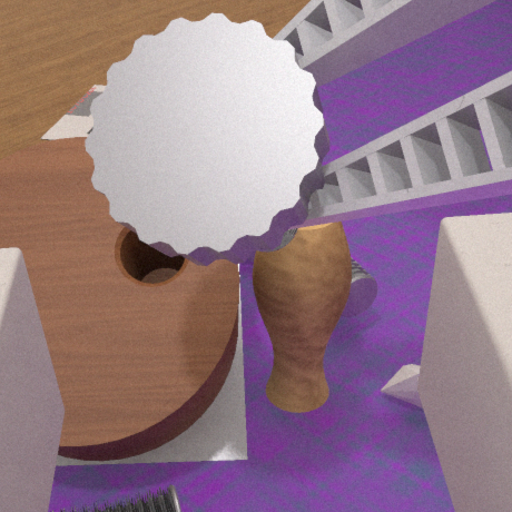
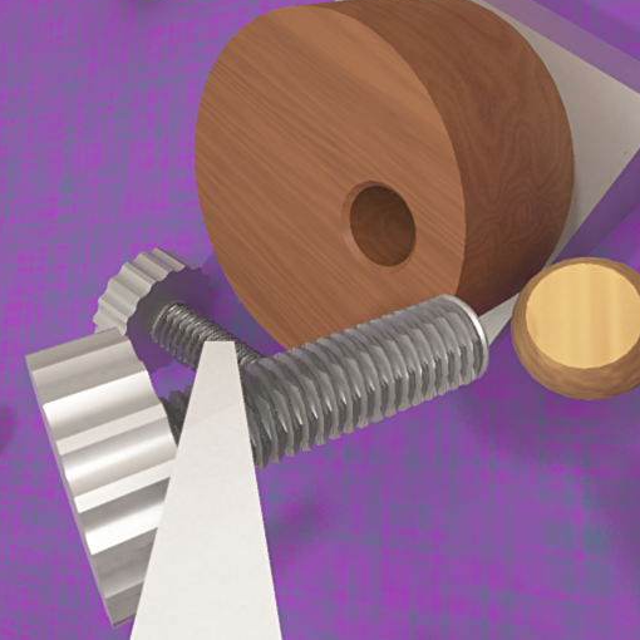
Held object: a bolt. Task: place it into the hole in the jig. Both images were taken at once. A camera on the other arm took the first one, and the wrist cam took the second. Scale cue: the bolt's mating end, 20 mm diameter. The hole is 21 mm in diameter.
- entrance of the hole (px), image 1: (152, 250)
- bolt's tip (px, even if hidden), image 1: (267, 220)
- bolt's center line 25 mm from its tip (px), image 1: (253, 201)
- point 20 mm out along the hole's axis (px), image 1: (145, 226)
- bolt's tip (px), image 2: (458, 337)
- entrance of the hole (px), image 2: (376, 228)
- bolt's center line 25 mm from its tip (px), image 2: (360, 375)
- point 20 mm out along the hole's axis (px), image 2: (321, 250)
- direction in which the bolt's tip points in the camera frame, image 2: [0.90, -0.29, 0.33]
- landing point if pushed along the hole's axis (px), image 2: (493, 316)
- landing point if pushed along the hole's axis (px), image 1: (266, 236)

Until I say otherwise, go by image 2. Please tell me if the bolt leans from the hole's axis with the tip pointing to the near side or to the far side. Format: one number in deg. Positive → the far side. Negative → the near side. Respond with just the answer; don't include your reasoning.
-14

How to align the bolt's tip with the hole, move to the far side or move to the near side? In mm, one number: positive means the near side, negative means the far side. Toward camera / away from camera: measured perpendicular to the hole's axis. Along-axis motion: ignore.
-19.0

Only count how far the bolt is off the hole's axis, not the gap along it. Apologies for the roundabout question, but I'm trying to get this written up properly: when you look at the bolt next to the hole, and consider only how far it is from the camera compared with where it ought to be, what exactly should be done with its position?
Move it farther from the camera

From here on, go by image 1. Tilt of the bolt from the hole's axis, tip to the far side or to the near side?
far side

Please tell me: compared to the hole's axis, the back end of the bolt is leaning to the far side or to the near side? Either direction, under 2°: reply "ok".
near side
